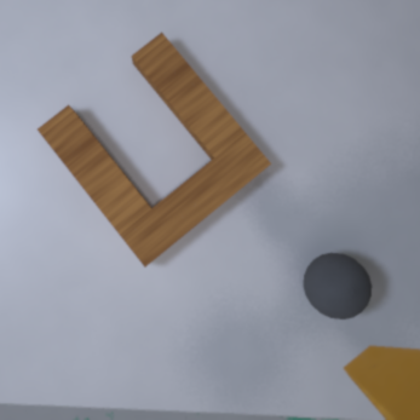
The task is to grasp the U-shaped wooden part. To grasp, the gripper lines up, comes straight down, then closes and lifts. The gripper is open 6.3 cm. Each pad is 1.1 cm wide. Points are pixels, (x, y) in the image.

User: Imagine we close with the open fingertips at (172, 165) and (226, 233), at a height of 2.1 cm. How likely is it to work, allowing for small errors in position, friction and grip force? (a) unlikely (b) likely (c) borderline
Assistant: c
